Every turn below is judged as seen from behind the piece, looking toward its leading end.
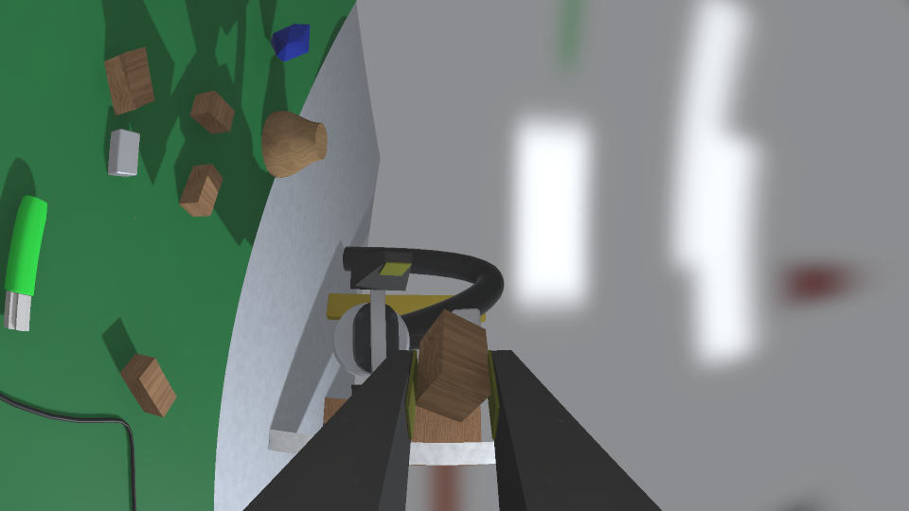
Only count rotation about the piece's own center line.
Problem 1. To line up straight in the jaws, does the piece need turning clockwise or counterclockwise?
counterclockwise

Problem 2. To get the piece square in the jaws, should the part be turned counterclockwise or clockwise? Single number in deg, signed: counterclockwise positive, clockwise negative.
32
